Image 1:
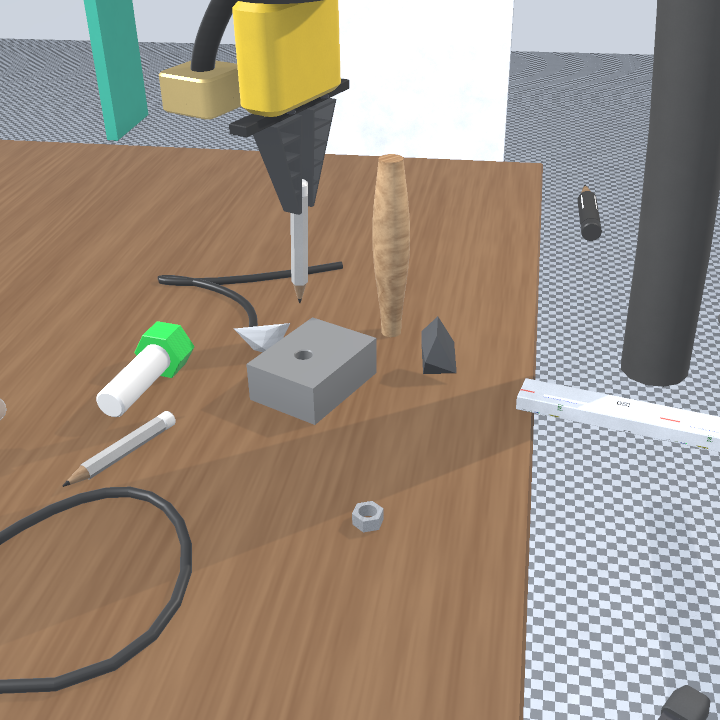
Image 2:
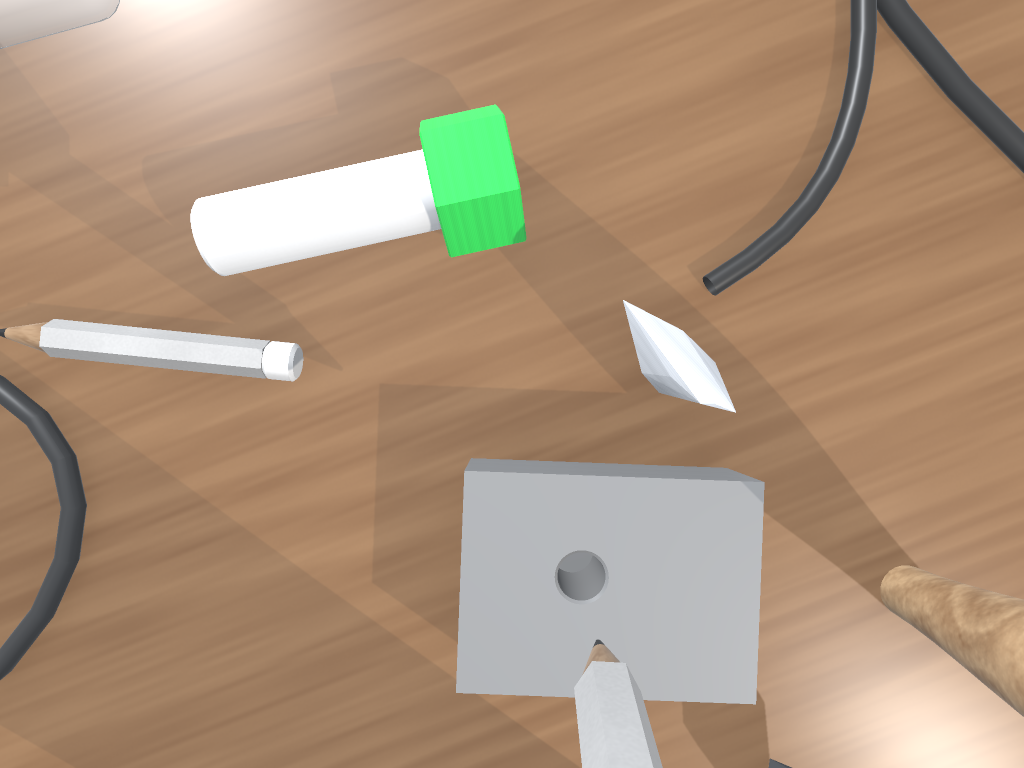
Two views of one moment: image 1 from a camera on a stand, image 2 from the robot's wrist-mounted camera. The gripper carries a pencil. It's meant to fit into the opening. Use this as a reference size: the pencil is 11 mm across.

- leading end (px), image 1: [299, 302]
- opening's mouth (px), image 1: [303, 354]
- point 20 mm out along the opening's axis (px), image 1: [302, 329]
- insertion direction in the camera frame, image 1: [0.02, 0.85, 0.53]
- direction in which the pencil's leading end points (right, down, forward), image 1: [-0.03, 0.80, 0.60]
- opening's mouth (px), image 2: [581, 577]
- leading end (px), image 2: [598, 642]
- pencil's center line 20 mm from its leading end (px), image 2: [609, 701]
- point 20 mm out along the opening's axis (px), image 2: [591, 603]
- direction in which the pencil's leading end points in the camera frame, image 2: [0.04, -0.09, 1.00]
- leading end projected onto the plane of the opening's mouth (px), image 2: [576, 578]
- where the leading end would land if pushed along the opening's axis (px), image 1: [303, 355]
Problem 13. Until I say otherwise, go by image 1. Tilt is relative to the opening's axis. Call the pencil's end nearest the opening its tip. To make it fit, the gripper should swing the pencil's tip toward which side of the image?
Right
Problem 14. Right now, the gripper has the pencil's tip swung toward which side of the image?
Left
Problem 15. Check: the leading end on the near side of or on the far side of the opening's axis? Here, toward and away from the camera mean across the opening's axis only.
near side
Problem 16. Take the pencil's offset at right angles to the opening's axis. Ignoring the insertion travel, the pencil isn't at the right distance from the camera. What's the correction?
Move it farther from the camera.
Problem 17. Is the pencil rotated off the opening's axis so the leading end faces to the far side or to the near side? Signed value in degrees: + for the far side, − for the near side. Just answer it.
5
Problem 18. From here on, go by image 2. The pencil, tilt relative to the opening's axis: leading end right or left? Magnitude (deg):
right, 4 degrees
